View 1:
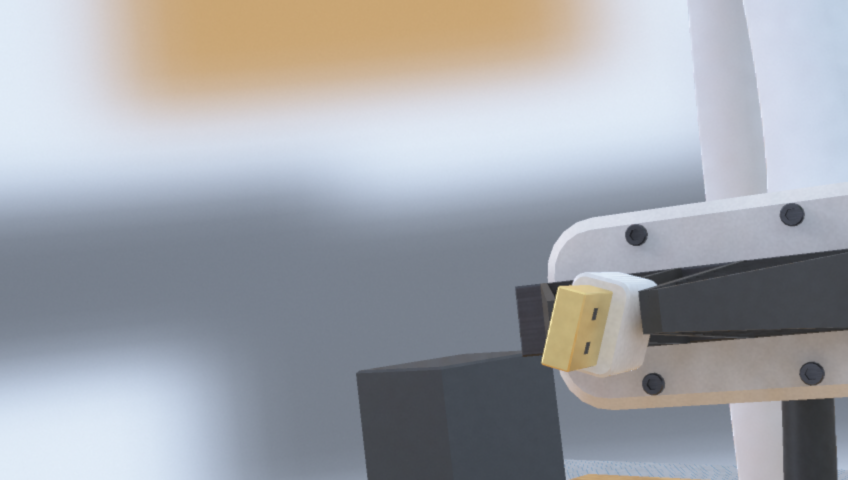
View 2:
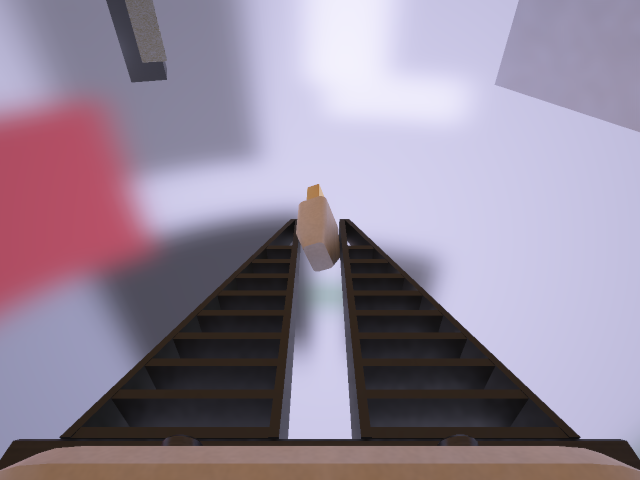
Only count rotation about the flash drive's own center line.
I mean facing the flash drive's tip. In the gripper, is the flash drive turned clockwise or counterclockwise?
clockwise
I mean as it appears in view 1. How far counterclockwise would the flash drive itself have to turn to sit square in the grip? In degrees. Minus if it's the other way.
20
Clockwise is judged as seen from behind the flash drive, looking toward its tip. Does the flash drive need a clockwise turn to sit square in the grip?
yes
